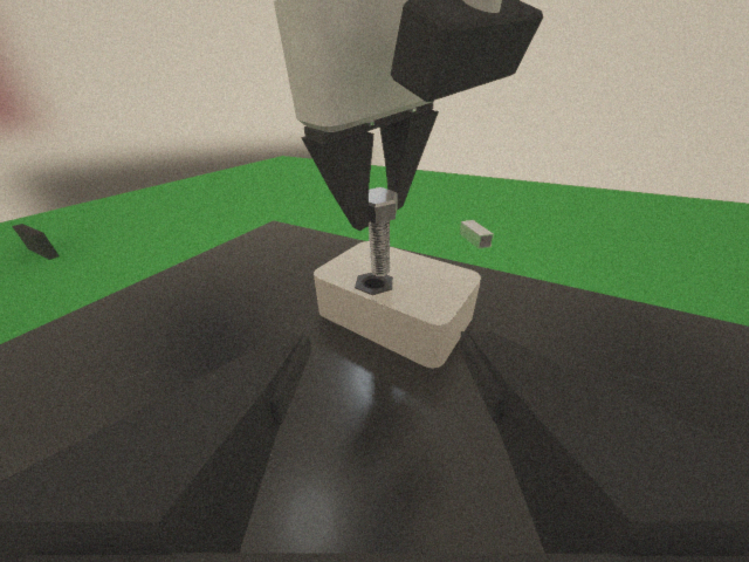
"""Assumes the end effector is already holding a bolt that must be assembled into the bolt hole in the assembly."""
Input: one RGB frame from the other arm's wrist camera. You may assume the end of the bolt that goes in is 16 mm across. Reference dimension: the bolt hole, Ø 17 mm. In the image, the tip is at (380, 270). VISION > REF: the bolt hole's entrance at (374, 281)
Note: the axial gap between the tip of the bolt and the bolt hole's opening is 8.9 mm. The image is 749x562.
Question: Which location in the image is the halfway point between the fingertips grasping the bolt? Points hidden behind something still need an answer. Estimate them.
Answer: (379, 217)
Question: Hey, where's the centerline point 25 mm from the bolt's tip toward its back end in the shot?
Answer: (379, 246)
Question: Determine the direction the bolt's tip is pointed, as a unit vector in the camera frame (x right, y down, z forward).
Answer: [0.04, 0.74, 0.67]
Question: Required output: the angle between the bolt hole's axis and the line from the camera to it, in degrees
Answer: 57
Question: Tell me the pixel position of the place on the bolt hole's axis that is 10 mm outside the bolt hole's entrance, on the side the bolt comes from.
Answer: (374, 271)
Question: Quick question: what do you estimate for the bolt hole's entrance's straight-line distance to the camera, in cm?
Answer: 24.6 cm
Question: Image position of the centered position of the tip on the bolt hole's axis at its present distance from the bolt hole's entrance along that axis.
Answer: (374, 272)
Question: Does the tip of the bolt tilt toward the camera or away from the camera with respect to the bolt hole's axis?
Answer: Away
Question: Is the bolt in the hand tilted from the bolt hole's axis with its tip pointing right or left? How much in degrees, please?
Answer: 2 degrees right
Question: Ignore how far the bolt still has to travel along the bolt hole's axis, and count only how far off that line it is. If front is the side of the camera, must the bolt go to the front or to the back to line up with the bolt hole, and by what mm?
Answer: To the front, 3 mm.
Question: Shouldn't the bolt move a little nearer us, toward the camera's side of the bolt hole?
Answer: Yes
